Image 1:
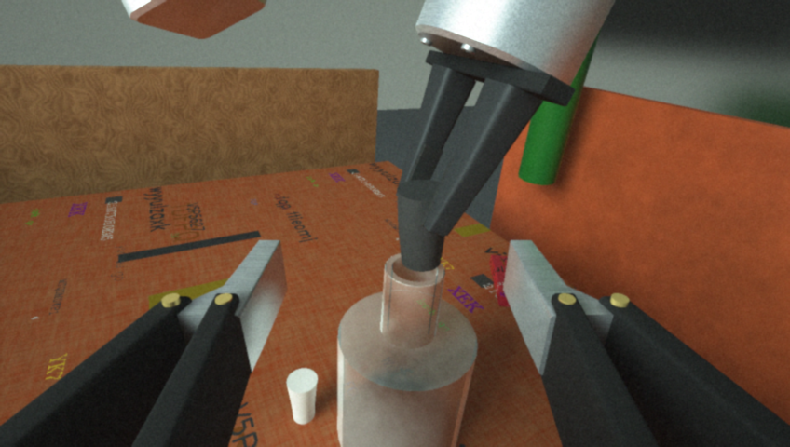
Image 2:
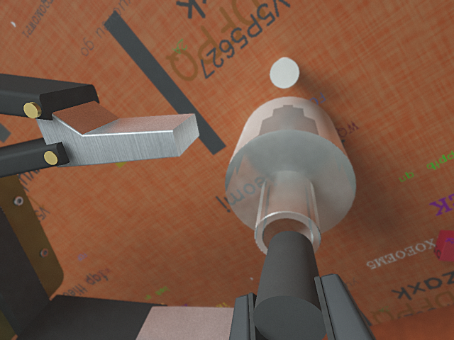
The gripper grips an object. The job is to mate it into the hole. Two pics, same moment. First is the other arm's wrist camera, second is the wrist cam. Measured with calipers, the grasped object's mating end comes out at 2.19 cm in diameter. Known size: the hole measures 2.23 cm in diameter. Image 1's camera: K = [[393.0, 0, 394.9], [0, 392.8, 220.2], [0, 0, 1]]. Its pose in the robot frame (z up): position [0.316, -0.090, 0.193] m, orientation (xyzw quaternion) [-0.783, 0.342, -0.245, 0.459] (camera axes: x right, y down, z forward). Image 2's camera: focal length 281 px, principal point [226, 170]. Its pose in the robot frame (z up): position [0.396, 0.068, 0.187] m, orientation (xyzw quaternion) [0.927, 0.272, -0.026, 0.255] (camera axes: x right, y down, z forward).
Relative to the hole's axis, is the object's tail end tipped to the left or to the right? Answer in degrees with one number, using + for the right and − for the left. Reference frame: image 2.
-1
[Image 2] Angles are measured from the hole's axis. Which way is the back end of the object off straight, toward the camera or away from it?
Toward the camera, by 4°.
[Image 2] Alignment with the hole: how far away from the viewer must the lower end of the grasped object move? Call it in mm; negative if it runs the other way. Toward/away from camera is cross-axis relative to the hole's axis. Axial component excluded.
-2.4
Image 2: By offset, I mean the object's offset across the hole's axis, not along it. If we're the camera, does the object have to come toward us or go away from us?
toward us
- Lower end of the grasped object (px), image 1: [420, 260]
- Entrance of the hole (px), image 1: [415, 267]
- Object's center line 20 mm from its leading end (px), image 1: [422, 223]
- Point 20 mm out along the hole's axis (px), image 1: [419, 231]
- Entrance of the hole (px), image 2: [287, 238]
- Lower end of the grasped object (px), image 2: [290, 248]
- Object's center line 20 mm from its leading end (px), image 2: [289, 283]
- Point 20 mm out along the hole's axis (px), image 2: [287, 273]
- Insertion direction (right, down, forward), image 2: [0.19, -0.46, 0.87]
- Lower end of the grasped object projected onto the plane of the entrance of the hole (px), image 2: [290, 242]
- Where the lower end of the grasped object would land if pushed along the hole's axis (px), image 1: [420, 266]
